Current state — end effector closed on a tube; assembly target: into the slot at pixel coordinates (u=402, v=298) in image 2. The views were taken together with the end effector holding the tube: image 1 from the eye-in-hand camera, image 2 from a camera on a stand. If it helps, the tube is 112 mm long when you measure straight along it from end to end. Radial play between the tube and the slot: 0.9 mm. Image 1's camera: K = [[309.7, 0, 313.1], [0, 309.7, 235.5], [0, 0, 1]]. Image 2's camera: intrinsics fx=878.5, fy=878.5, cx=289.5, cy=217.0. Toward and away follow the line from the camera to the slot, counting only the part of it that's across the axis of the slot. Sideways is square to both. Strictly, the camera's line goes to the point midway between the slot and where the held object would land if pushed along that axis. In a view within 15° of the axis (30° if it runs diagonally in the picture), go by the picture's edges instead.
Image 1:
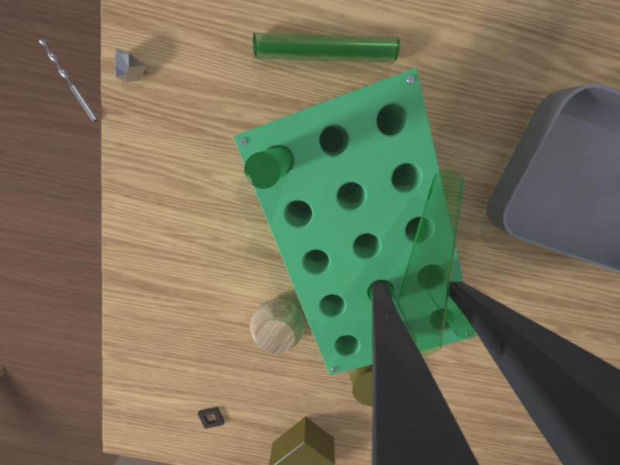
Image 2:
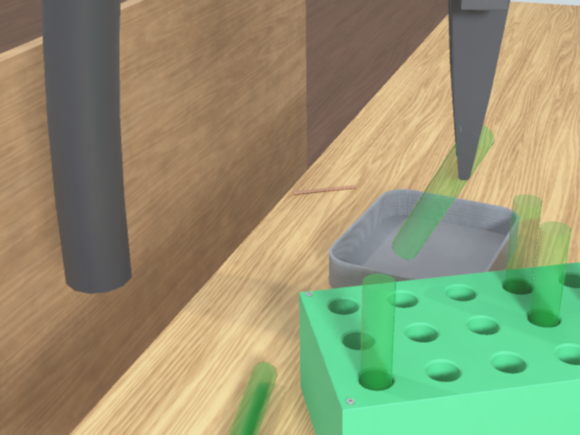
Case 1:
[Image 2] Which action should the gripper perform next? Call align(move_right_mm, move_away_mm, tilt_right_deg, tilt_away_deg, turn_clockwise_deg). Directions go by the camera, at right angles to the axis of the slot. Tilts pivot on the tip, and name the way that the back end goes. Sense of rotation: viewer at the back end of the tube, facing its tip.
align(0.7, -16.9, -20, 25, 0)

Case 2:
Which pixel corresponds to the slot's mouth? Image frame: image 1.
(406, 177)

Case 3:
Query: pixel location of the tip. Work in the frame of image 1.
(447, 182)

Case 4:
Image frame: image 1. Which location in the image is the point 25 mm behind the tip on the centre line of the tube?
(442, 204)

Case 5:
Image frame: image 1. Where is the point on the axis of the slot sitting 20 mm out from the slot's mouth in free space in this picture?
(415, 182)

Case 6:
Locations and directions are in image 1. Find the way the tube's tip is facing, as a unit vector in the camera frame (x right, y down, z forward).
[0.40, -0.59, 0.70]

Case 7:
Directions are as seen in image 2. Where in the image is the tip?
(404, 249)

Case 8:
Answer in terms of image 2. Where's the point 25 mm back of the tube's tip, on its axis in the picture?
(418, 226)

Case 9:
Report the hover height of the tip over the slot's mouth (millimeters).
27.1

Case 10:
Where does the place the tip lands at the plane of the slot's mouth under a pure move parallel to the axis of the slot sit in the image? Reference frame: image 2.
(402, 285)

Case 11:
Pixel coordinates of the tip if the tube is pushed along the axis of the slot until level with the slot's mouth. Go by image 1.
(431, 176)

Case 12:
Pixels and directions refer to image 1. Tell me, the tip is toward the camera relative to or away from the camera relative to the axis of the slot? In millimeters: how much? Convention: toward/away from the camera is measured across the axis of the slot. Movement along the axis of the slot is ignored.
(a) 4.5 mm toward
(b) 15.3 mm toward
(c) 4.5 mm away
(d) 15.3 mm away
d

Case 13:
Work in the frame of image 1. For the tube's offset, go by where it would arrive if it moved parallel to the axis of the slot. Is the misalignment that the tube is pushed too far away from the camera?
Yes
